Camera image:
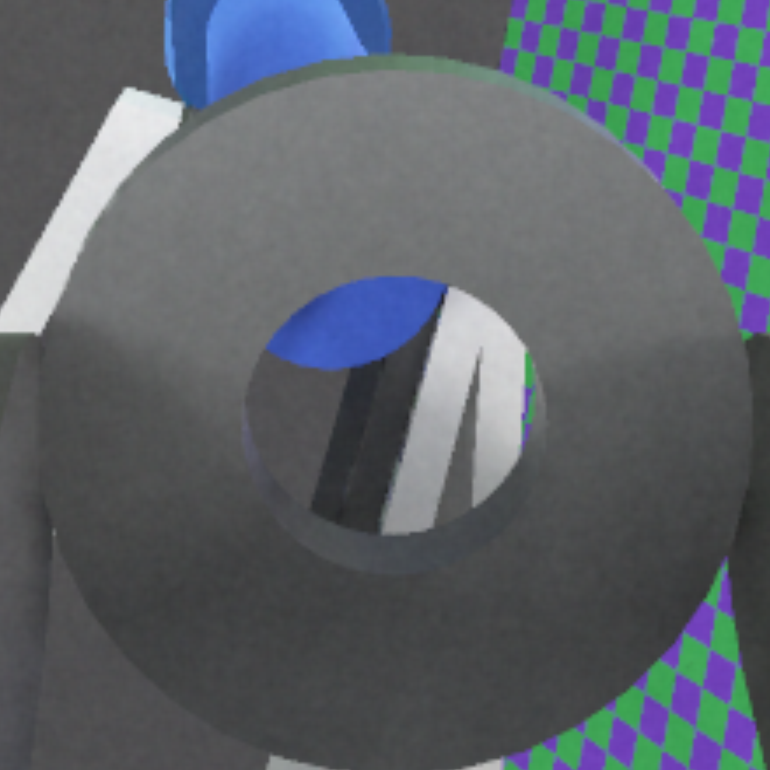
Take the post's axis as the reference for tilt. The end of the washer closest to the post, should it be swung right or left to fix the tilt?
It should be swung left.

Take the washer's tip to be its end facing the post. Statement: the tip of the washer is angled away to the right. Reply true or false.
true

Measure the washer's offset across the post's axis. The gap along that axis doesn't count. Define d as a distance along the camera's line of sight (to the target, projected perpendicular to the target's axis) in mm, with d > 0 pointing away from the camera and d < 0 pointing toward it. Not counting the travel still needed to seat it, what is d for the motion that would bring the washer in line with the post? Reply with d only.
-8

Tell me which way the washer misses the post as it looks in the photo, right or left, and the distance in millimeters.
Right, 1 millimeter
